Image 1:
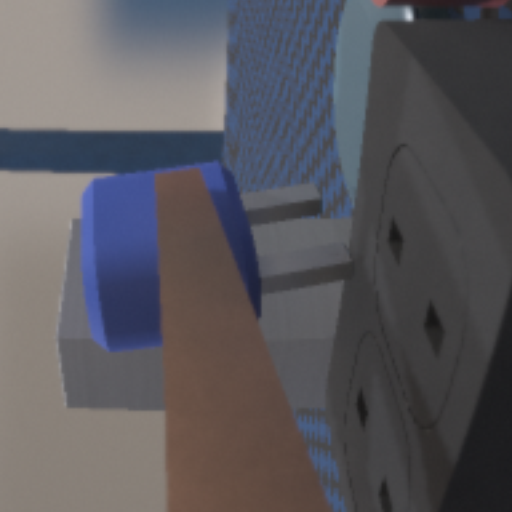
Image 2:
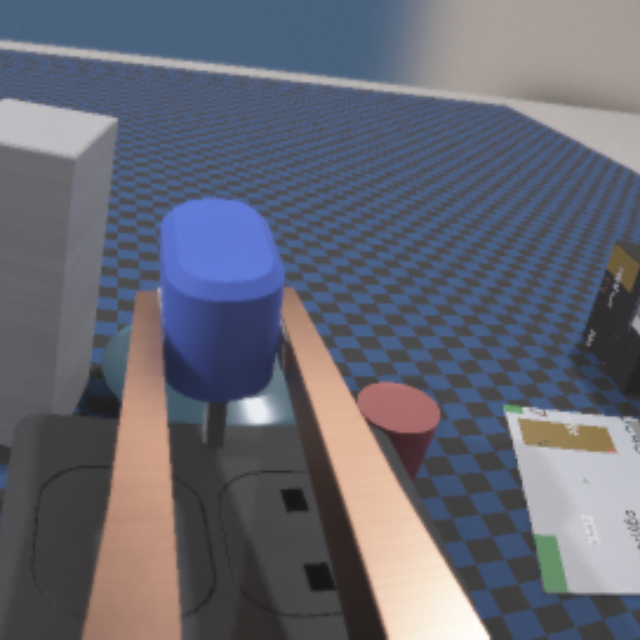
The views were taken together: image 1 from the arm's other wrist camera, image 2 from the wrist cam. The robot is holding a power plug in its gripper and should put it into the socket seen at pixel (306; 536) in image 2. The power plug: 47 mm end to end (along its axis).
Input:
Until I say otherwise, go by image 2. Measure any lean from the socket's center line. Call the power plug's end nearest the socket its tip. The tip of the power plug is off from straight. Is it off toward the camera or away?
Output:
away
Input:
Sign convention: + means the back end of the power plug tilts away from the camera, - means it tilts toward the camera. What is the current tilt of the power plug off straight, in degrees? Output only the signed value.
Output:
-7
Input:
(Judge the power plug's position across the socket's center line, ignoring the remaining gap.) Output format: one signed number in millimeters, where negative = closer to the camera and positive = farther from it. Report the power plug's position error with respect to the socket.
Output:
32.2
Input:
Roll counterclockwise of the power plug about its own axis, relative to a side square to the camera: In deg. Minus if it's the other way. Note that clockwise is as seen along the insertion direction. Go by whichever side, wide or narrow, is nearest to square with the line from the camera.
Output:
+8
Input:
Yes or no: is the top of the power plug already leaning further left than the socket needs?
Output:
yes
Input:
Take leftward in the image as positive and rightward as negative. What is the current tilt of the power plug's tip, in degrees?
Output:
-5°
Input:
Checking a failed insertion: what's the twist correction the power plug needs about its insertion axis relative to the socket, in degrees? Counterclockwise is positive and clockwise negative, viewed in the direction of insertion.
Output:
2°
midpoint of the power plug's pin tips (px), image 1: (333, 227)
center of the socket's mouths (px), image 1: (413, 282)
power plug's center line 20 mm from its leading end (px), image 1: (232, 244)
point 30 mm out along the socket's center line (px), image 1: (204, 289)
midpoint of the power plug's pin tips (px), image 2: (208, 408)
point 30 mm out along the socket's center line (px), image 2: (346, 424)
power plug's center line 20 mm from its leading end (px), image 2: (213, 342)
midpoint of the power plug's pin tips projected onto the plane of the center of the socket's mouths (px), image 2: (206, 417)
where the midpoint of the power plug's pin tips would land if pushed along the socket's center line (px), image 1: (348, 226)
